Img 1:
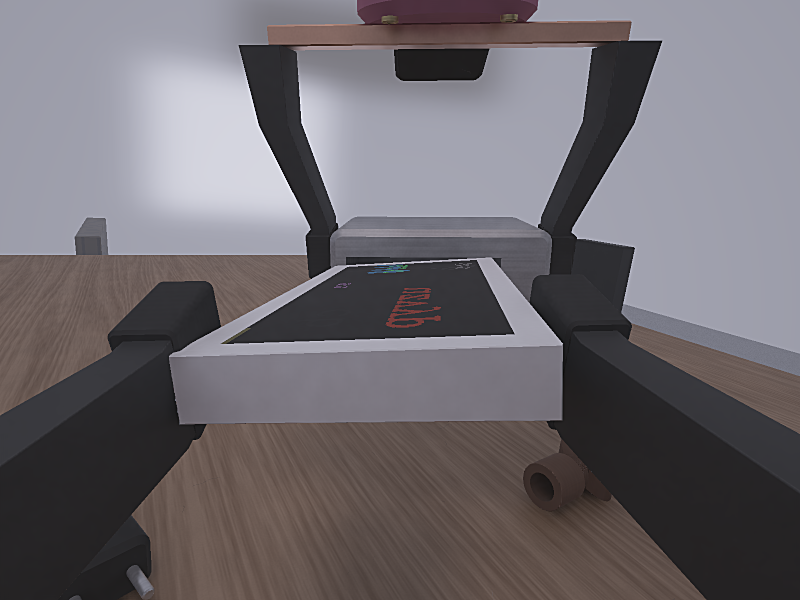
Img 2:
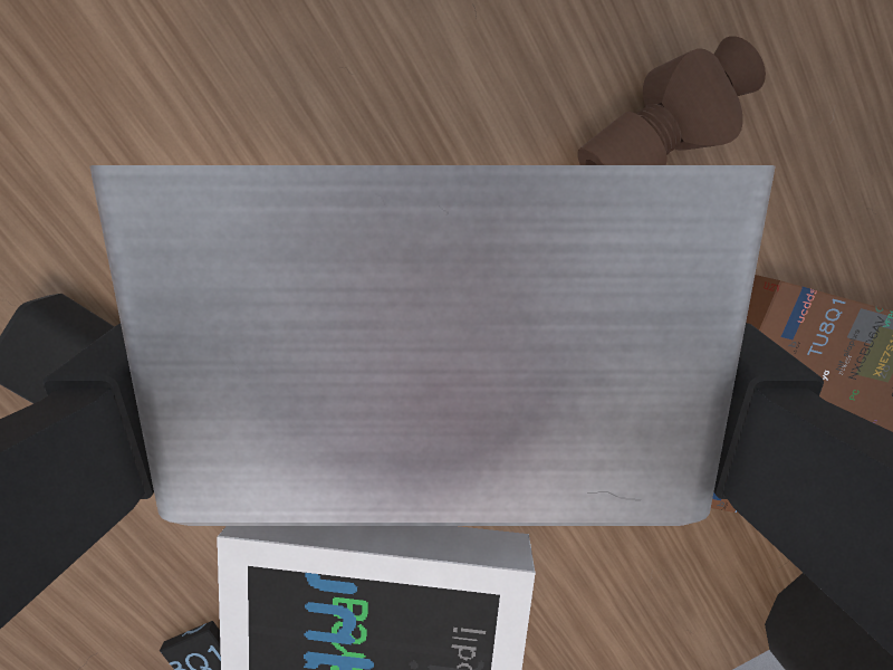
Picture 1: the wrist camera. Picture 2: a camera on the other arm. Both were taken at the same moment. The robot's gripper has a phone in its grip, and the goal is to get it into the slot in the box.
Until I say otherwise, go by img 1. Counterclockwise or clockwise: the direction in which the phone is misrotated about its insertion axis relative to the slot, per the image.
counterclockwise

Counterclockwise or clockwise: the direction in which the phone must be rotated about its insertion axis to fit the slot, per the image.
clockwise

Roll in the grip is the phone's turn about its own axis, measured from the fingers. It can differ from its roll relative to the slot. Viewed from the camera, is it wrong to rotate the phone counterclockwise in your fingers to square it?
Yes

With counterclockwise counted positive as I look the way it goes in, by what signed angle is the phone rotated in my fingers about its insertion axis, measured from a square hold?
3°

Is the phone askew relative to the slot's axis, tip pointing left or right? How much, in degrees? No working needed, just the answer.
Right, 4°

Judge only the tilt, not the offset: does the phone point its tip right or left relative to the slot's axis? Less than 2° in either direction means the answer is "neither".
Right

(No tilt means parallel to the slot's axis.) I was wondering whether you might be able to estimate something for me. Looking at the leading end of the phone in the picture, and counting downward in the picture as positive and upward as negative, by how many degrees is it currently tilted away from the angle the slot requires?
+4°

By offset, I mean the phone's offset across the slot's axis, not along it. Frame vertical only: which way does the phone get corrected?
Toward the bottom
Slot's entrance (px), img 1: (422, 275)
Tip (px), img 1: (412, 276)
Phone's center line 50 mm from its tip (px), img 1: (396, 309)
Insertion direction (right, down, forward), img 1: [0.04, -0.27, 0.96]
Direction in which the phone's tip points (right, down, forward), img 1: [0.11, -0.20, 0.97]
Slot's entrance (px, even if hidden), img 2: (399, 471)
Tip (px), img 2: (379, 534)
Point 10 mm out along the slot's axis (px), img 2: (400, 521)
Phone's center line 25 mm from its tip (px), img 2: (373, 653)
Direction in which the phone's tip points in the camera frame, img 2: [0.08, -0.97, -0.24]
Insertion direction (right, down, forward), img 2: [0.00, -0.95, -0.31]
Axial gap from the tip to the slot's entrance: 11 mm
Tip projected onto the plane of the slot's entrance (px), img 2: (377, 478)
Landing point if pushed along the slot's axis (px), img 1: (412, 269)
